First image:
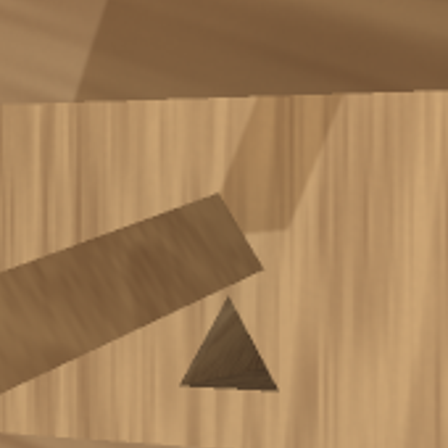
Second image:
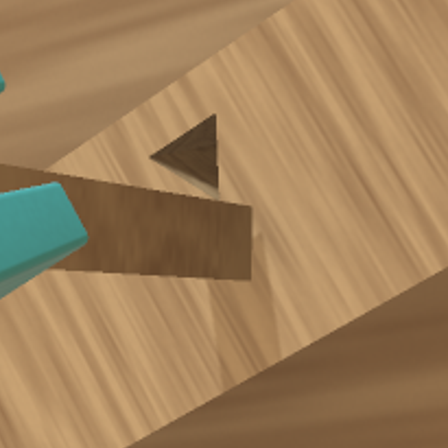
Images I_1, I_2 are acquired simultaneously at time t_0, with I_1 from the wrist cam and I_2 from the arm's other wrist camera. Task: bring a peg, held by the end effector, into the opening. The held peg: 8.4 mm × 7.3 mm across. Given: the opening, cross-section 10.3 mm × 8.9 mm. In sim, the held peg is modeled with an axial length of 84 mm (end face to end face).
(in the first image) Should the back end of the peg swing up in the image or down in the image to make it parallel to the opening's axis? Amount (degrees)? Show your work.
Tip at (222, 243)
30 mm back along its center line: (56, 312)
If it were straight, that would be at (74, 250)
The difference has a component of 59.2 px down in the image
At about 12.58 px/mm, that's 59.2 / 12.58 = 4.7 mm
Its back end leans asin(4.7 / 30) = 9° that way, so its tip points up in the image
Answer: 9 degrees up

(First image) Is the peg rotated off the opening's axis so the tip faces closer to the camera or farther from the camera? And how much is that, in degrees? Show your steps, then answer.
Tip at (222, 243)
30 mm back along its center line: (56, 312)
If it were straight, that would be at (74, 250)
The difference has a component of 27.7 px farther from the camera
At about 11.09 px/mm, that's 27.7 / 11.09 = 2.5 mm
Its back end leans asin(2.5 / 30) = 5° that way, so its tip points closer to the camera
Answer: 5 degrees closer

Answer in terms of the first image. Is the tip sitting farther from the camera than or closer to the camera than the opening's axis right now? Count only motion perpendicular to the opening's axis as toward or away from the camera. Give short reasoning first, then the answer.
The first image: tip at (222, 243), opening at (228, 357)
The second image: tip at (232, 243), opening at (194, 157)
Let g be the gap along the axis, d the offset away from the first image's camera, and s the offset downward in the first image
s ≈ -10.8 mm
In the first image it looks -1.6 mm out along the axis: 0.39 g + 0.92 d + 0.08 s = -1.6
In the second image it looks -2.3 mm out along the axis: 0.41 g - 0.81 d + 0.43 s = -2.3
Solving: g = 2.3 mm, d = -1.8 mm
Answer: Closer

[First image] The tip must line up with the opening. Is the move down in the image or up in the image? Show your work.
Tip at (222, 243), opening at (228, 357)
Gap along the axis ≈ 2.2 mm
Pushed straight in, it lands at (230, 242)
Its miss has a component of 113.6 px up in the image
Scale that way ≈ 10.51 px/mm
Offset = 113.6 / 10.51 = 10.8 mm
Answer: Down
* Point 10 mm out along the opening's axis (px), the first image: (185, 366)
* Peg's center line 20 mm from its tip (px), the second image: (152, 234)
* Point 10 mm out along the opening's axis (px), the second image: (157, 164)
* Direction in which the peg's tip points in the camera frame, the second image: [0.50, 0.18, 0.85]
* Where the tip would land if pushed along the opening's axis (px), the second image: (239, 240)
